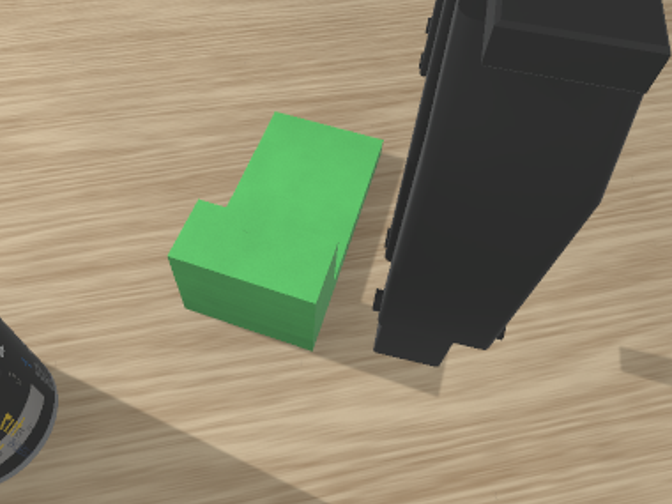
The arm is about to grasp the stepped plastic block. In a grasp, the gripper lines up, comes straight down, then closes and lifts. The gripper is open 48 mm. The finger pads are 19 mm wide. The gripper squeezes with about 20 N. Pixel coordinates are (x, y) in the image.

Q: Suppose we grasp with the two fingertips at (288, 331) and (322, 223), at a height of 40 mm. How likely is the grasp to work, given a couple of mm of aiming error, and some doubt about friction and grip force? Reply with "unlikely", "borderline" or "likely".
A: likely
